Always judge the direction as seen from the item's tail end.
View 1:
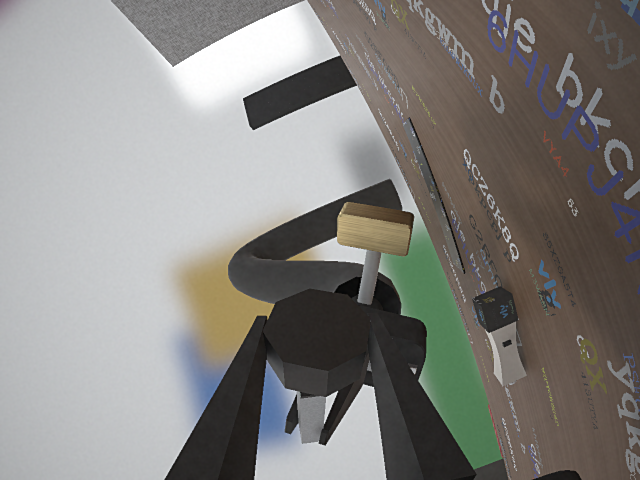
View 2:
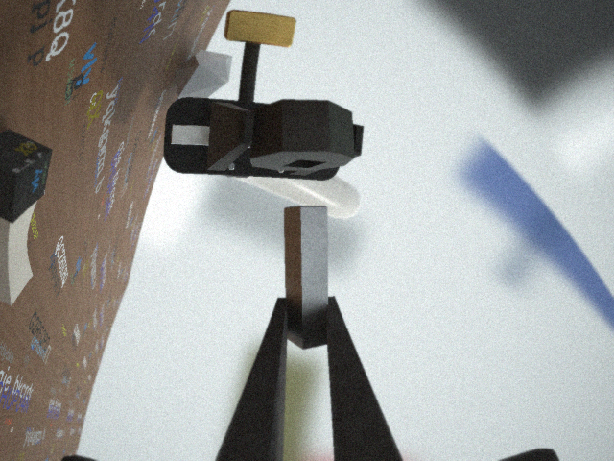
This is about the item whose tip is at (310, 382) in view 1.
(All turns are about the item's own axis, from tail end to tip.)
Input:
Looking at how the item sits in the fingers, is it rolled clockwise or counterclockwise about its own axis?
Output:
clockwise
